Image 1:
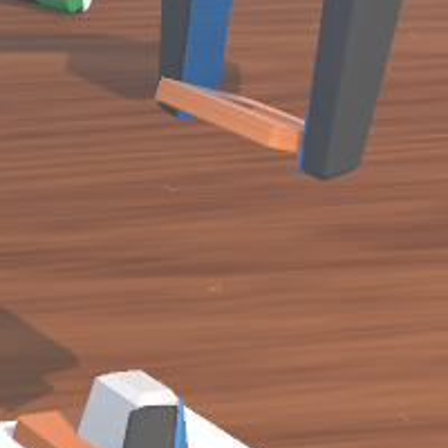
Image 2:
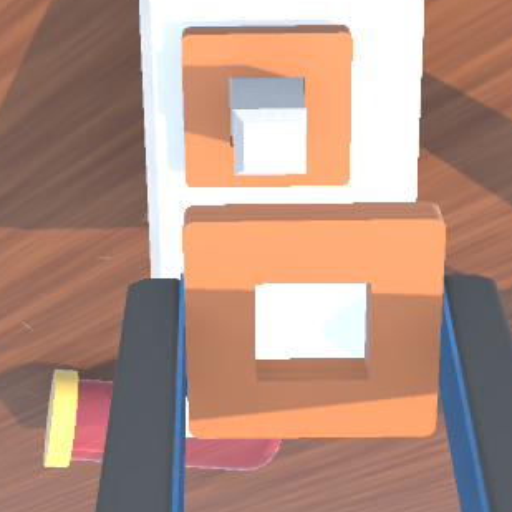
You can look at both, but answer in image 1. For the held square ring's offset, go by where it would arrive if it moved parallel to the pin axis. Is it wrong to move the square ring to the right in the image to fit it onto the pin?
Yes

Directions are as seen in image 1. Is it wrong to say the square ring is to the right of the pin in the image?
No

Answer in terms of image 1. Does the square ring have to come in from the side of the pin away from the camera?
Yes

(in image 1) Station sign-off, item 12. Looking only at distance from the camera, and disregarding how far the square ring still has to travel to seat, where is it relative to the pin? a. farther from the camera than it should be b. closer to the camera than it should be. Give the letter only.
a
